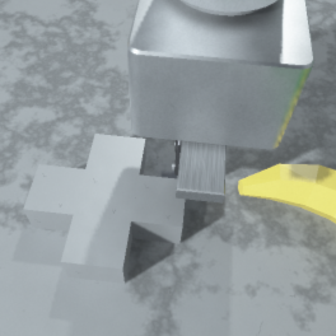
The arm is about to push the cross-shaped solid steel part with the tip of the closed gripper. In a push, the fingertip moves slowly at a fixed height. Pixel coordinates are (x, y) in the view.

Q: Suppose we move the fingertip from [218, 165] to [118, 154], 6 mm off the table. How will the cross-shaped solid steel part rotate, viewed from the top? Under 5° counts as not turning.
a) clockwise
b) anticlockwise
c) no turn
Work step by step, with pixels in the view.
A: In the view, it goes mostly left.
The center of mass is at [108, 203].
The push's line passes above the center of mass.
Pushing left, above the center of mass, turns it counterclockwise.
Answer: b
